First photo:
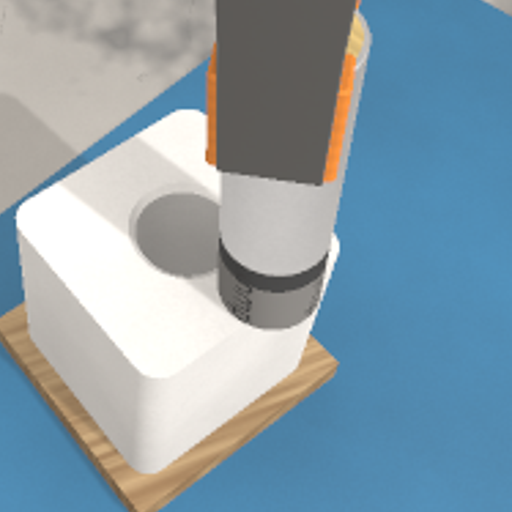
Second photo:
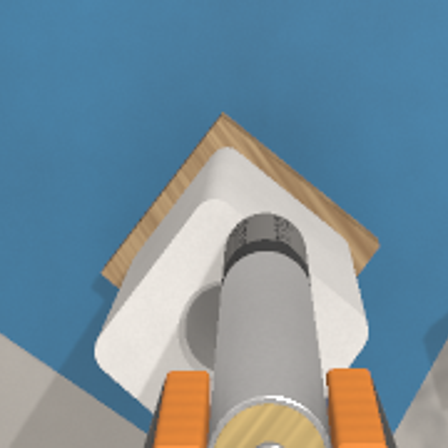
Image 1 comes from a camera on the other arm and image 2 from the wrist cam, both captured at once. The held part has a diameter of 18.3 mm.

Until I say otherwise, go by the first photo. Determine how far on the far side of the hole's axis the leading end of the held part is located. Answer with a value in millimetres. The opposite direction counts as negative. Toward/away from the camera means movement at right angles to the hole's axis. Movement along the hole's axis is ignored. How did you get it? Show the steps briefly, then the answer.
The first photo: tip at (268, 285), hole at (185, 228)
The second photo: tip at (265, 253), hole at (226, 331)
Let g be the gap along the axis, d the offset away from the first photo's camera, and s the offset to the right in the first photo
s ≈ 16.7 mm
In the first photo it looks -8.1 mm out along the axis: 0.55 g + 0.83 d - 0.07 s = -8.1
In the second photo it looks 6.4 mm across the axis (right is positive): -0.99 d - 0.15 s = 6.4
Solving: g = 1.0 mm, d = -9.0 mm
Answer: -9.0
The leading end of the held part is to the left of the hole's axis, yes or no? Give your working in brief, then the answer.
Tip at (268, 285), hole at (185, 228)
Gap along the axis ≈ 0.8 mm
Pushed straight in, it lands at (268, 287)
Its miss has a component of 92.1 px to the right
Scale that way ≈ 5.5 px/mm
Offset = 92.1 / 5.5 = 16.7 mm
Answer: no
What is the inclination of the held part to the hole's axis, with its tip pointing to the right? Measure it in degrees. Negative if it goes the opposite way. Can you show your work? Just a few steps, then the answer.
Tip at (268, 285)
30 mm back along its center line: (279, 189)
If it were straight, that would be at (294, 189)
The difference has a component of 14.7 px to the left
At about 6.57 px/mm, that's 14.7 / 6.57 = 2.2 mm
Its back end leans asin(2.2 / 30) = 4° that way, so its tip points to the right
Answer: 4
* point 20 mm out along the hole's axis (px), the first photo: (193, 165)
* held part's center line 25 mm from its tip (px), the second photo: (266, 313)
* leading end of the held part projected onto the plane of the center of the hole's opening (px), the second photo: (265, 252)
